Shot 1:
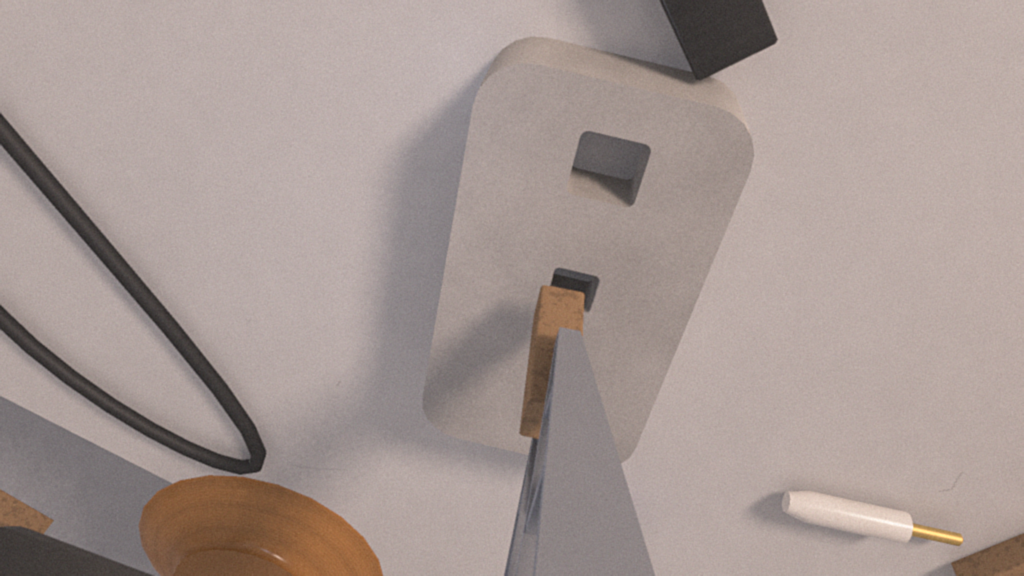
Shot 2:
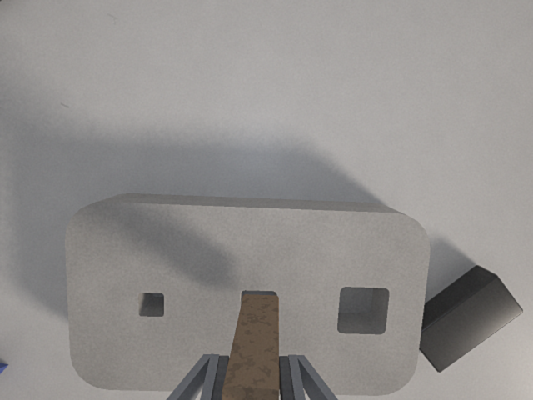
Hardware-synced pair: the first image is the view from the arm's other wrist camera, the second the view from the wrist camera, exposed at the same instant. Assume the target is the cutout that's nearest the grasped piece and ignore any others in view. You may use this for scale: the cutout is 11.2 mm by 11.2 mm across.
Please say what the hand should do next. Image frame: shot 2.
Tilt the grasped piece's back end 3° right and 2° towards the camera, pivoting on its leading end. Move the grasped piece 1 mm left and 3 mm away from the camera. Then slide it straight in.
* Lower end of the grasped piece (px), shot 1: [558, 305]
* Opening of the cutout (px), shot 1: [572, 290]
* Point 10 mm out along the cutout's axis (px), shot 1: [569, 314]
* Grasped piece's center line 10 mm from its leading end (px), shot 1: [556, 333]
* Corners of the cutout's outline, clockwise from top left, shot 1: [555, 266], [600, 277], [588, 314], [545, 303]
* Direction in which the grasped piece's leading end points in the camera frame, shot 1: [0.10, -0.60, 0.79]
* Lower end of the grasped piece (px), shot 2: [260, 311]
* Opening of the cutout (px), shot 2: [258, 307]
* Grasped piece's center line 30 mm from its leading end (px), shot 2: [253, 385]
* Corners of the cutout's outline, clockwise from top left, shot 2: [240, 290], [276, 291], [275, 325], [239, 324]
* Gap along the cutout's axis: 8 mm
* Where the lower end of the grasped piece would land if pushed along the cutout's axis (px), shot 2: [260, 299]
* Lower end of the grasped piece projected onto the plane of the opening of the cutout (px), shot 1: [561, 286]
